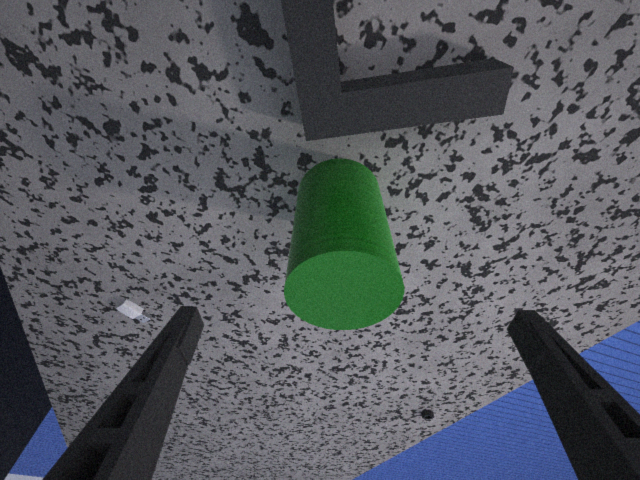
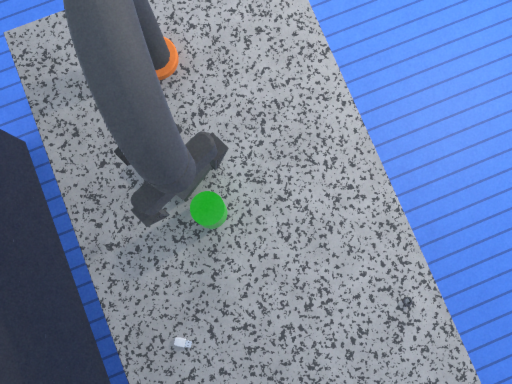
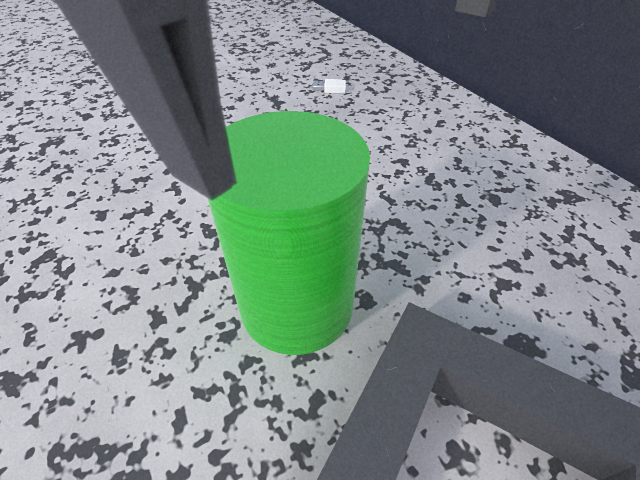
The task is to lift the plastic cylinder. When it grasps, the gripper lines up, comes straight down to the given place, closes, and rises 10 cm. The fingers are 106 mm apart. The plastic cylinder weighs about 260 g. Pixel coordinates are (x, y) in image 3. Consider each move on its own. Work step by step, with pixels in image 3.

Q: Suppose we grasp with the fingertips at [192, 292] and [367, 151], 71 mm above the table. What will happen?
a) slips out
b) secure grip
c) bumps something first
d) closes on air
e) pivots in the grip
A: Way in: clear.
The fingers overlap it by 26 mm from their tips.
Width at the pads: 61 mm
Once gripped, the pads press on it head-on.
Weight: about 260 g
Center of mass: [292, 242], 3 mm horizontally from the middle of where it's gripped
The pads can hold that.
Answer: b

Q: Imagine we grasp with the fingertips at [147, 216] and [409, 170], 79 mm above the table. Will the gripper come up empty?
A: Way in: clear.
The fingers overlap it by 18 mm from their tips.
Width at the pads: 61 mm
Once gripped, the pads press on it head-on.
Weight: about 260 g
Center of mass: [292, 242], 0 mm horizontally from the middle of where it's gripped
The pads can hold that.
Answer: No
